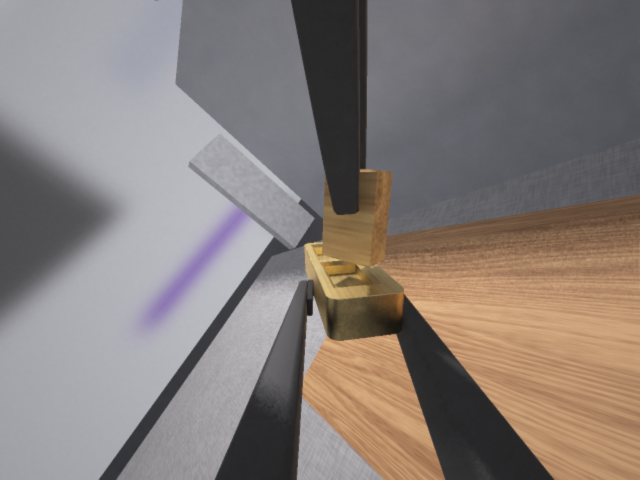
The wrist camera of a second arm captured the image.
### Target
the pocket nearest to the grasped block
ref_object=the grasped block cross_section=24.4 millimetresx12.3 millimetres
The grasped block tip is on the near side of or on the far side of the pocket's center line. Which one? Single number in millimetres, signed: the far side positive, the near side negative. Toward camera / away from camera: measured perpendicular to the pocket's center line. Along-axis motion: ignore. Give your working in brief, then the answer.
Tip at (352, 258), pocket at (347, 271)
Gap along the axis ≈ 4.4 mm
Pushed straight in, it lands at (352, 268)
Its miss has a component of 3.4 px to the far side
Scale that way ≈ 0.79 px/mm
Offset = 3.4 / 0.79 = 4.3 mm
=> 4.3

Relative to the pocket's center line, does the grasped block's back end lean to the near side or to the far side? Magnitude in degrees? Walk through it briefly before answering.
If it were straight, the grasped block would be seen about 72° from end-on
It's seen about 73° from end-on
Its back end leans 73 - 72 = 1° to the far side, so its tip points to the near side
=> 1 deg to the far side

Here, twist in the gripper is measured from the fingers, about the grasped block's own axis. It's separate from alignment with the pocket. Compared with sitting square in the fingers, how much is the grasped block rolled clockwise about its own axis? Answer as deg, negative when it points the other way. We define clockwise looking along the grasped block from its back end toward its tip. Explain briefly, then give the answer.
Across its tip, its midline runs from (331, 253) to (375, 264)
Square in the fingers, that would run from (326, 256) to (378, 261)
So it's rolled about 26° clockwise
=> 26

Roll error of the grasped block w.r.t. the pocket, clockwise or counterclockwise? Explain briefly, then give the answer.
Across its tip, its midline runs from (331, 253) to (375, 264)
Matched to the pocket, that would run from (345, 251) to (360, 267)
So it's rolled about 40° counterclockwise
=> counterclockwise
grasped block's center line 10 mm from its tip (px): (353, 236)
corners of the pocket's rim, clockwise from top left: (323, 263), (355, 260), (376, 282), (336, 285)
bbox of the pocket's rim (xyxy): [323, 260, 376, 285]
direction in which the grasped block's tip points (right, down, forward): [-0.04, 0.97, 0.22]
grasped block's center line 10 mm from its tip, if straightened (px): (352, 236)
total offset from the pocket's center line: 4.8 mm
